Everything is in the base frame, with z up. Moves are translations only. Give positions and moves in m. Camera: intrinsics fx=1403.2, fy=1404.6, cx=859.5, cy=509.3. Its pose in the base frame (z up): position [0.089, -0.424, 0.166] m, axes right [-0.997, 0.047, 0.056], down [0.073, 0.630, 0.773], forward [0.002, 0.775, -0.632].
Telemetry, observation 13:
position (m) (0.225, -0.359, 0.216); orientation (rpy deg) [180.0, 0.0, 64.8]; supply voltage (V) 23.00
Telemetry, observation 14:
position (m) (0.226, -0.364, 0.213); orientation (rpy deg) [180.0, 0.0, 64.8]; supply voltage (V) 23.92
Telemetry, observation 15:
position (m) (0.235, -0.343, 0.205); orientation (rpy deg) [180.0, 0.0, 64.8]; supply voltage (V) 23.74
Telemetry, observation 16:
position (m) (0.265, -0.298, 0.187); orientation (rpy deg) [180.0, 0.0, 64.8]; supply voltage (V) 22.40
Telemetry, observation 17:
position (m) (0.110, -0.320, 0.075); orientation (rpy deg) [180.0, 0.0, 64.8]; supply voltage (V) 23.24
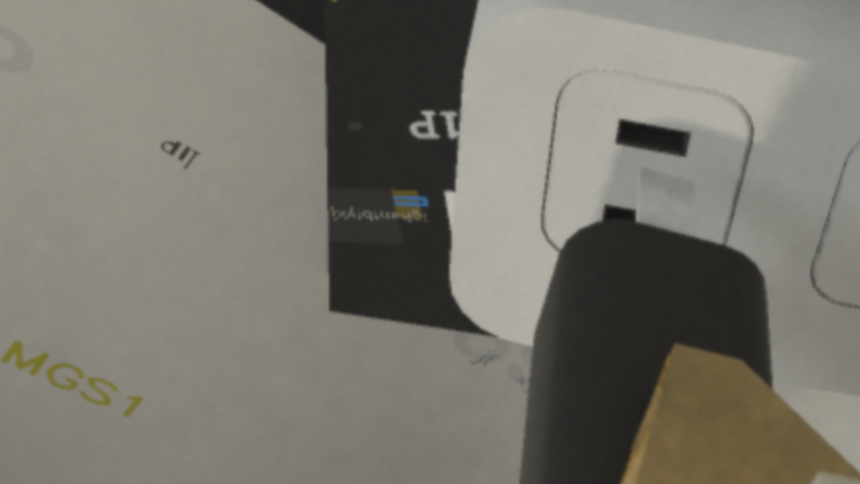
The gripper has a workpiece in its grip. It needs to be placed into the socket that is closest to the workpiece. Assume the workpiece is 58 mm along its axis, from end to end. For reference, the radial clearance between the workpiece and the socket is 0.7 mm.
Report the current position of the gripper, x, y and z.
(0.110, -0.320, 0.075)
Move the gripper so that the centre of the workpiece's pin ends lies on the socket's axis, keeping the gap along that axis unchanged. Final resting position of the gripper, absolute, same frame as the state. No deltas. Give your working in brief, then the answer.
Now at (0.110, -0.320, 0.075)
Move by (0.001, 0.000, 0.000)
x: 0.110 + 0.001 = 0.111
y: -0.320 + 0.000 = -0.320
z: 0.075 + 0.000 = 0.075
Final answer: (0.111, -0.320, 0.075)
